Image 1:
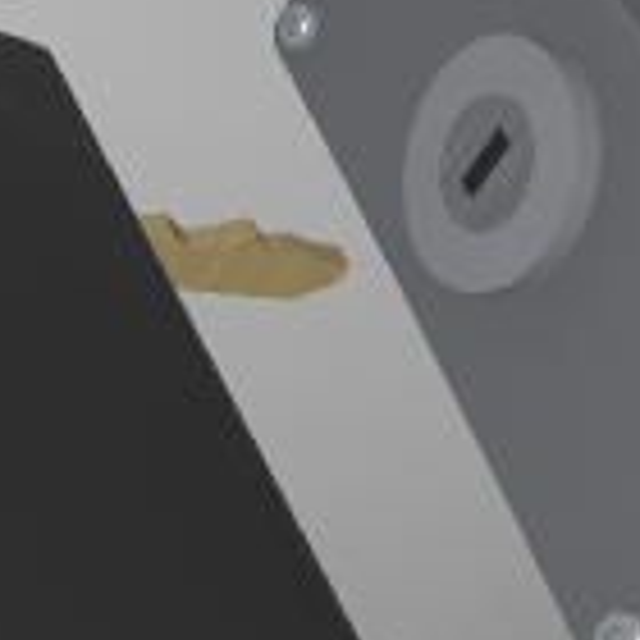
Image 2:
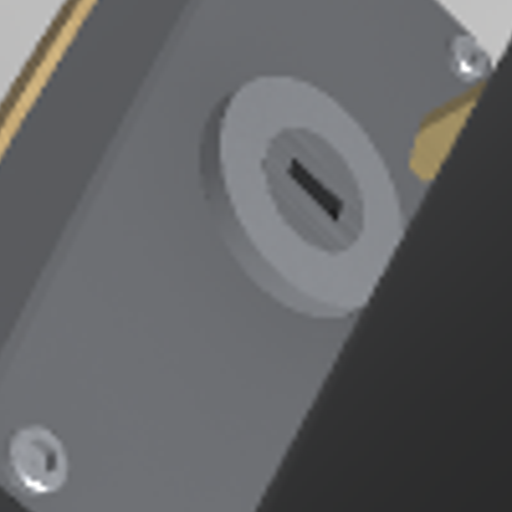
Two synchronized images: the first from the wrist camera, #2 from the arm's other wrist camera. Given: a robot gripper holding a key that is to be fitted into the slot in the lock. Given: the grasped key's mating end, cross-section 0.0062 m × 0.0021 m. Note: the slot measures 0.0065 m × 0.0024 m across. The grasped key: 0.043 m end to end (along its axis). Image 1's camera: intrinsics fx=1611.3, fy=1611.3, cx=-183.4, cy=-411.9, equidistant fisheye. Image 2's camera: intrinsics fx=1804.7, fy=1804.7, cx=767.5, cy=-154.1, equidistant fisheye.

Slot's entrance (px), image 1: [485, 162]
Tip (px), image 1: [339, 264]
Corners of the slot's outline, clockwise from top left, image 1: [499, 125], [511, 144], [471, 199], [460, 180]
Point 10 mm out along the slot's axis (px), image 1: [397, 152]
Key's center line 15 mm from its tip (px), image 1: [172, 248]
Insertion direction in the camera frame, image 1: [0.93, 0.27, 0.24]
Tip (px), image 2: [419, 165]
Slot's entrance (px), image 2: [315, 189]
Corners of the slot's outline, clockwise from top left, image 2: [293, 157], [342, 204], [336, 221], [286, 174]
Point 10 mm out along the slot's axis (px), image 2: [392, 145]
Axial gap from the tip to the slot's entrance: 19 mm
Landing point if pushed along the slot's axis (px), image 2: [258, 254]
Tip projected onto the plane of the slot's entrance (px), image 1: [522, 277]
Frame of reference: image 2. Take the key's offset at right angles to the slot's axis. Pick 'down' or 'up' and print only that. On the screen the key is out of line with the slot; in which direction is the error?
down
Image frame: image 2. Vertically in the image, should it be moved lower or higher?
Higher
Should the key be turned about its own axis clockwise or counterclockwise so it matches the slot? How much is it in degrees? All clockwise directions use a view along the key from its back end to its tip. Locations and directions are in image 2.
0 degrees
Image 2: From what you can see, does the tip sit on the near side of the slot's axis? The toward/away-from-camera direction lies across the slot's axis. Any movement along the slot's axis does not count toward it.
Yes
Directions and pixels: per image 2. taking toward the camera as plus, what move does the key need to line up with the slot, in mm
-11 mm
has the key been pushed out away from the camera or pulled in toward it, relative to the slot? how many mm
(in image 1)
pulled in toward the camera, 7 mm
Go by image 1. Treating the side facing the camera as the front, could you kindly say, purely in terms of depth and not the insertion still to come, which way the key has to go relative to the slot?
Toward the back
